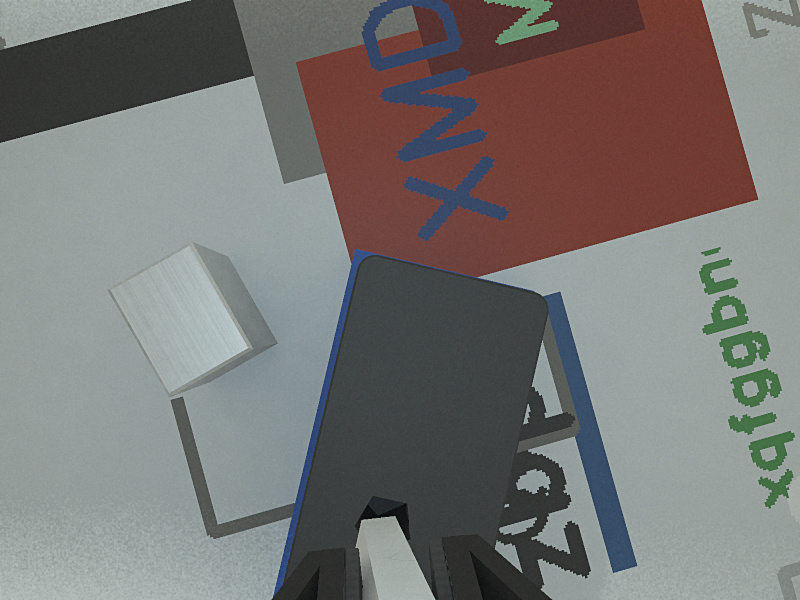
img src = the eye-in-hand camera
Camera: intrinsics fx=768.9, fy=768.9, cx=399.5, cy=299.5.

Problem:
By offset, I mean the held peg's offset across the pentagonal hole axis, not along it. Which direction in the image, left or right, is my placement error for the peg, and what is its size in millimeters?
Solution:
Left, 0.7 mm
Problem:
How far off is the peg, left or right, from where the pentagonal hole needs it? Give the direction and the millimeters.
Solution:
0.7 mm left
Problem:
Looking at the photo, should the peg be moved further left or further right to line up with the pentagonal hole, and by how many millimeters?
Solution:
Further right, 0.7 mm
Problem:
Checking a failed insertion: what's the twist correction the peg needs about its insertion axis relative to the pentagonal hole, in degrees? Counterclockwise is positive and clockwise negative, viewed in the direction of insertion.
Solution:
-19°
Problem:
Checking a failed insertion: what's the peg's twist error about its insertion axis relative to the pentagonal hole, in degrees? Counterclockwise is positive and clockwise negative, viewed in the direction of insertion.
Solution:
19°
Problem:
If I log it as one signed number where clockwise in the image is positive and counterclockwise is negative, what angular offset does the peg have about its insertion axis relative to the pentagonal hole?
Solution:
-19°
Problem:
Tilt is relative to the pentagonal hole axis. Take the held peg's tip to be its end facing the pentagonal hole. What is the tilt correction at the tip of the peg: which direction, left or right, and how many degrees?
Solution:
Right, 3°
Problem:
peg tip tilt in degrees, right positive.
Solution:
-3
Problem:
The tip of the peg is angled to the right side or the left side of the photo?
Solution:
It is angled to the left side.
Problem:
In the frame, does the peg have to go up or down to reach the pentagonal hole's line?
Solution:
It has to go down in the frame.
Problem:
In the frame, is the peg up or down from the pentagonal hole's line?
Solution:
It's up from the line in the frame.
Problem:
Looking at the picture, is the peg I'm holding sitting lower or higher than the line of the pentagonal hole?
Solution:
higher
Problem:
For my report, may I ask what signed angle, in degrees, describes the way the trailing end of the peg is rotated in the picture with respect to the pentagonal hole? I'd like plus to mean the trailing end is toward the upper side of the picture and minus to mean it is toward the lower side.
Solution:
+5°
